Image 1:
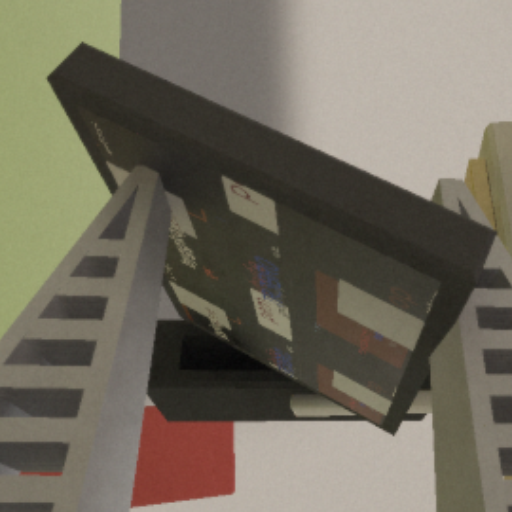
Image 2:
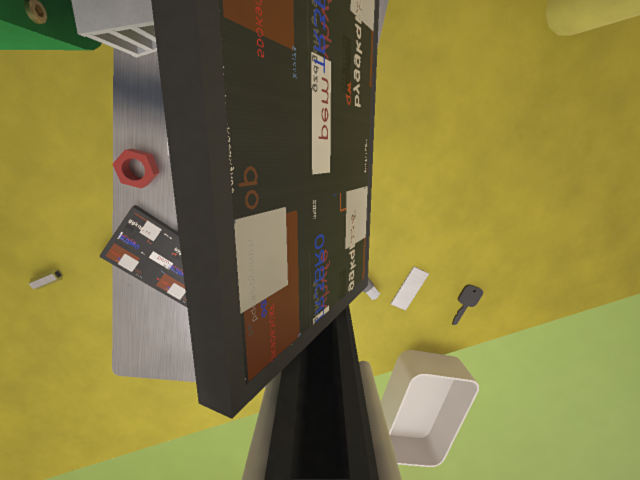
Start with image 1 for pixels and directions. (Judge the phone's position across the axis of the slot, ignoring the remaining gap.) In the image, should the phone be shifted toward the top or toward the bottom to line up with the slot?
Toward the top
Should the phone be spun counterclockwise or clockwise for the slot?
Counterclockwise
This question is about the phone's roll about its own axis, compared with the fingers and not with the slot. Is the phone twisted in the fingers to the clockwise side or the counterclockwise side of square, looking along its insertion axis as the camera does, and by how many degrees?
the clockwise side, 27 degrees
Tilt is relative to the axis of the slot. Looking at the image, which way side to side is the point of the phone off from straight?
Right
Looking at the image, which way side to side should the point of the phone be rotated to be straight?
Left
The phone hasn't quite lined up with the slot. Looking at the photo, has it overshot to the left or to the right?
It has overshot to the left.
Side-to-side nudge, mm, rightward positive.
4.0 mm
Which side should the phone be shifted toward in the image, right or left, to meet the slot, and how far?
Right, 4.0 mm
